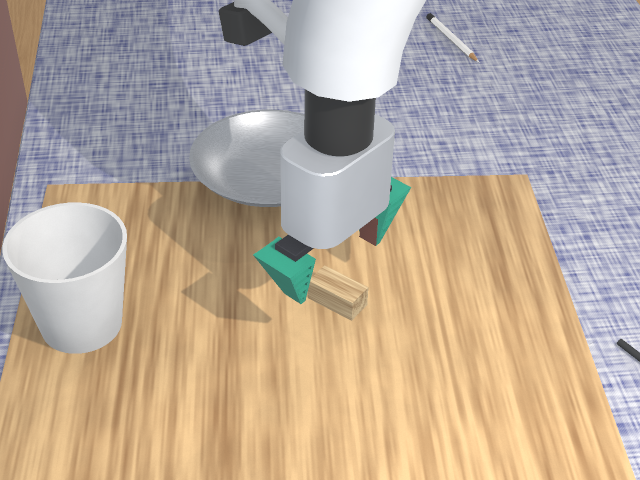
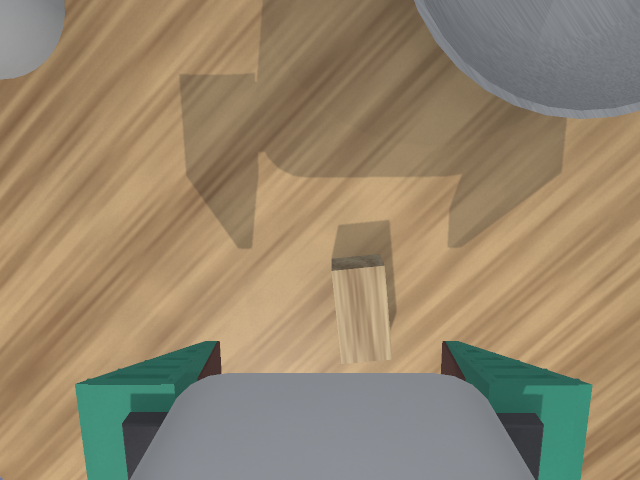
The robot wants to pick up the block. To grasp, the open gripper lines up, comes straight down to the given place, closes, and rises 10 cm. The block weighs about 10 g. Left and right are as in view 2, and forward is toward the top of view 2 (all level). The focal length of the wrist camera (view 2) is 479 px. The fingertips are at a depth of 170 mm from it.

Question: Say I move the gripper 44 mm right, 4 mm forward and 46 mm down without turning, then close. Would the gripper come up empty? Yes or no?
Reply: Yes
